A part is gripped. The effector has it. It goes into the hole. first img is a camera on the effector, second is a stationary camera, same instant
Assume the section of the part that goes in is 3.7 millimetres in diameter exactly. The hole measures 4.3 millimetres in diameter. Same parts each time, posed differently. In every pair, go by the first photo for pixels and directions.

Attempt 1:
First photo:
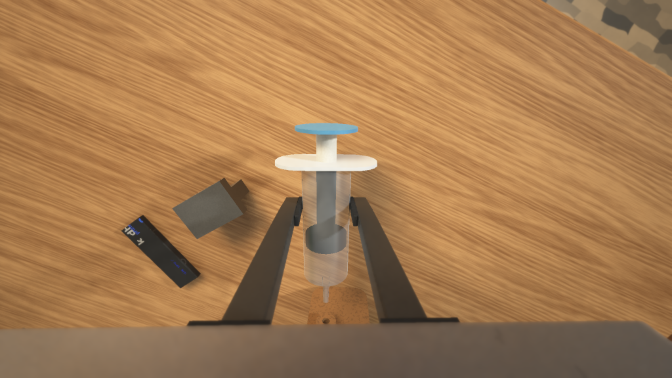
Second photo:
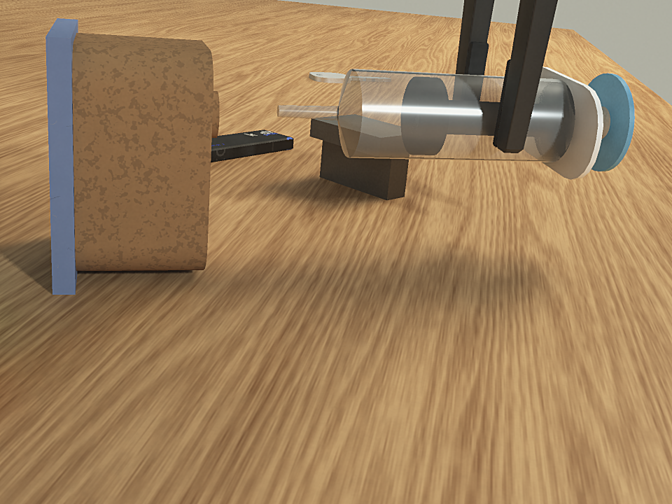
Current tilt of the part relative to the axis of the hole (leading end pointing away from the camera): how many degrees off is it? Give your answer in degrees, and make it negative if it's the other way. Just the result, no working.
0
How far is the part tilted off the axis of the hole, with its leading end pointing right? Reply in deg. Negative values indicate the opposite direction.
0
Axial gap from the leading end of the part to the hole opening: 16 mm

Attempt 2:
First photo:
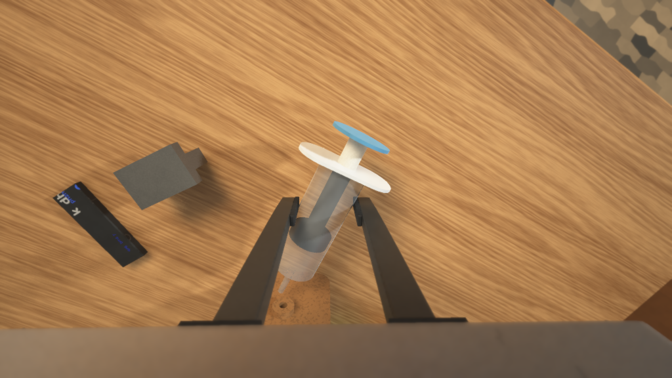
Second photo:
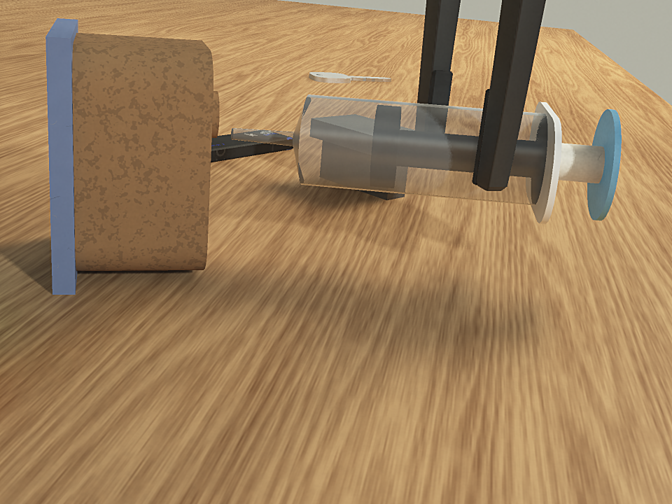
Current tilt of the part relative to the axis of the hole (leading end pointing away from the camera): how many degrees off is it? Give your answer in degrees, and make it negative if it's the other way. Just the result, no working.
4
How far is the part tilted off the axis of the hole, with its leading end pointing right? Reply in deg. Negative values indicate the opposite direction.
-20
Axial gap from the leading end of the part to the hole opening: 4 mm
